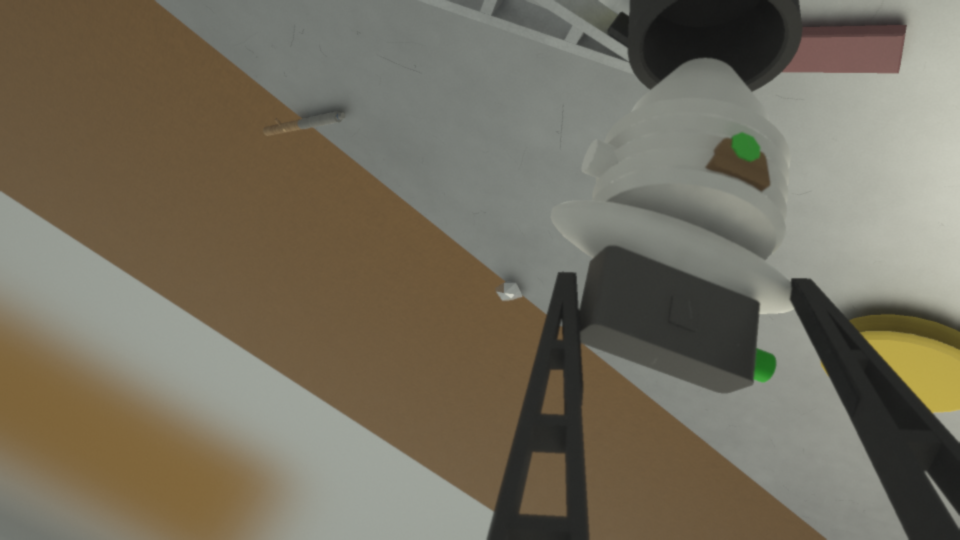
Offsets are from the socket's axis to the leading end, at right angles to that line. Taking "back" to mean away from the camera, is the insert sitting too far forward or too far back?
too far back
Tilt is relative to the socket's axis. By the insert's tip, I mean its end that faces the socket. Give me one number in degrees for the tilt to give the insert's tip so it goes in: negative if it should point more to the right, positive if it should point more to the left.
+7°
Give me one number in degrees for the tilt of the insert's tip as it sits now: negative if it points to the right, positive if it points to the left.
-7°
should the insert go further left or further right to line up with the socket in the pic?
further right
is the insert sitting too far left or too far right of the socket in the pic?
too far left
